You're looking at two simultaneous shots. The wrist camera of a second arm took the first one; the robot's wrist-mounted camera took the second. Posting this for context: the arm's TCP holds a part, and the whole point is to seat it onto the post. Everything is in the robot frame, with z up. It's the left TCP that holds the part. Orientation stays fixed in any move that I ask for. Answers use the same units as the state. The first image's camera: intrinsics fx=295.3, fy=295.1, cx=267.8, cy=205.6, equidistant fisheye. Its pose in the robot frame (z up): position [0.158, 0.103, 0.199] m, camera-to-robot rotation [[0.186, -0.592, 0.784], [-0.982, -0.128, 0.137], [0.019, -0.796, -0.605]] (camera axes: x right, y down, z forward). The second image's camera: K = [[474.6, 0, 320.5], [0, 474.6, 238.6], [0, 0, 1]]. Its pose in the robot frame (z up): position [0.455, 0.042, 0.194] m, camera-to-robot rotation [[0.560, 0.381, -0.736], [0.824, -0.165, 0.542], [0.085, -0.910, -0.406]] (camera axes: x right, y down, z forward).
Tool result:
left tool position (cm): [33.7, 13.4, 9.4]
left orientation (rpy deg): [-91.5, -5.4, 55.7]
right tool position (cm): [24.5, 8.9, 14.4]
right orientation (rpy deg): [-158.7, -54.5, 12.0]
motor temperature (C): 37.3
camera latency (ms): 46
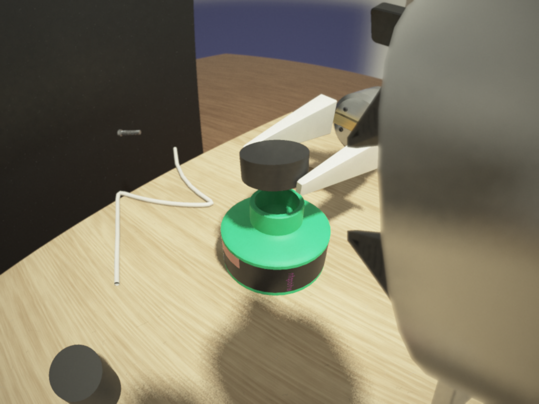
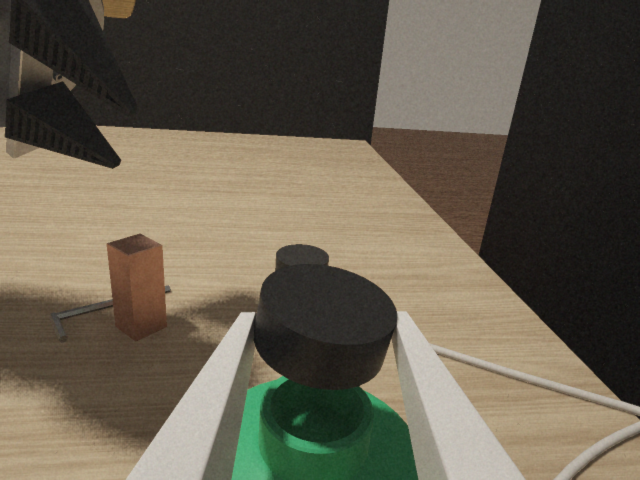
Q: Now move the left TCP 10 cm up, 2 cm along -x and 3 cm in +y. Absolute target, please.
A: [31.7, 16.4, 19.4]

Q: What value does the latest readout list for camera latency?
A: 46 ms
